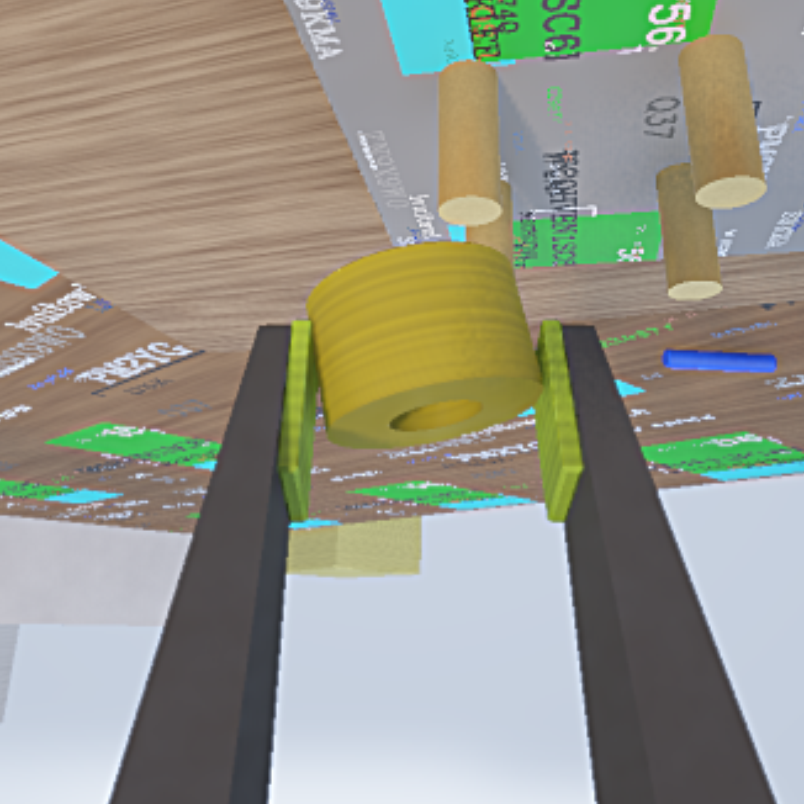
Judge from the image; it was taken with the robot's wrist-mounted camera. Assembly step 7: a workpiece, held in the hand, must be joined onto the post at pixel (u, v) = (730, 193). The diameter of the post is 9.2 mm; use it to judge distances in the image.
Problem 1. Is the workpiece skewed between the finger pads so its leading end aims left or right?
Left
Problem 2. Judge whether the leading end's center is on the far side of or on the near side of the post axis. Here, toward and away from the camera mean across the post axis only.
Near side
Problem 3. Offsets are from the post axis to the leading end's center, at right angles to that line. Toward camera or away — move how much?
12.4 mm away from the camera.
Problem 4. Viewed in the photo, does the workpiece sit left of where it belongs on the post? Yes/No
Yes
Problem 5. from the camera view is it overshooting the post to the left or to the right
to the left
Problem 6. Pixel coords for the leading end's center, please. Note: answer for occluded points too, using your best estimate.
[409, 290]
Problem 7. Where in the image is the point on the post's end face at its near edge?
[735, 176]
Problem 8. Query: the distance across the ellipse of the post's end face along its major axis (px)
72 px
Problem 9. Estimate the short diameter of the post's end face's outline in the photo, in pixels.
30 px
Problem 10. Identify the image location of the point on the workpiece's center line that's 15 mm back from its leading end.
[433, 401]
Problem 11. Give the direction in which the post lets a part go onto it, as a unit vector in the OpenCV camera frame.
[0.02, -0.93, 0.37]
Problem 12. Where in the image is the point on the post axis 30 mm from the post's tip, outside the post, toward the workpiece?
[761, 406]
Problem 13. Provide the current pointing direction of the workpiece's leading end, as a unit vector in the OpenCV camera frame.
[-0.19, -0.90, 0.39]
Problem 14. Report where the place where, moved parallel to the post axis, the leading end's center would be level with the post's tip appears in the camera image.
[410, 177]
